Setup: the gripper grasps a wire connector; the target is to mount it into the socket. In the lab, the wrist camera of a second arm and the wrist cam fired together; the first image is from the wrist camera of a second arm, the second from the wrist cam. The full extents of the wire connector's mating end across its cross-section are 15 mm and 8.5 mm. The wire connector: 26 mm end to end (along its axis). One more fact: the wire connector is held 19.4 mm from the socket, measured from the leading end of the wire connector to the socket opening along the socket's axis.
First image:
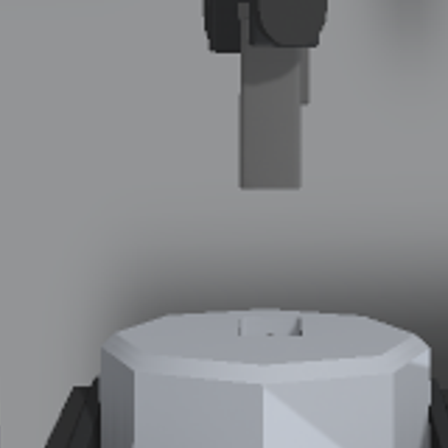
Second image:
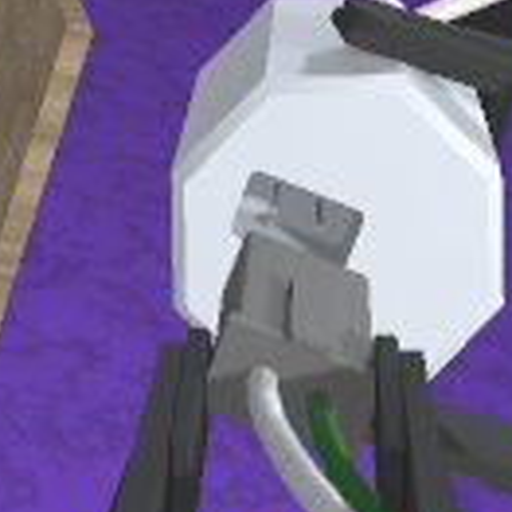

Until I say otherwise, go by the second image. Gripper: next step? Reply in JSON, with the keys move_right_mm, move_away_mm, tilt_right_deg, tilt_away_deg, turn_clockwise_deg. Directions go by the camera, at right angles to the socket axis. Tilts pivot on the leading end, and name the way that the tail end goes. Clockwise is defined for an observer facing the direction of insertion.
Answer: {"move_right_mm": -0.2, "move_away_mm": -0.1, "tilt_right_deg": 0, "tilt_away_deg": 0, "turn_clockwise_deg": 0}
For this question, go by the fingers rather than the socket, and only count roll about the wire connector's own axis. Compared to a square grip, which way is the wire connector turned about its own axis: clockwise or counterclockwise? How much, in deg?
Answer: Clockwise, 20°
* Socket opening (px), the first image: (270,326)
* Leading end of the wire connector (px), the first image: (270,186)
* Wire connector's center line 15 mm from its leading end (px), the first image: (270,81)
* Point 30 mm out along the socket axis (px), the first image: (270,112)
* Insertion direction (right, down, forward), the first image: [0.00, 0.99, -0.16]
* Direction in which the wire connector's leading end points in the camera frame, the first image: [0.00, 0.99, -0.16]
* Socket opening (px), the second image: (296,223)
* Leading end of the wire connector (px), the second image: (295,286)
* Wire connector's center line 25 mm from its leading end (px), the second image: (291,388)
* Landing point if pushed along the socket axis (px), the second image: (298,223)
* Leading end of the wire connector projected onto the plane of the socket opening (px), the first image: (270,326)
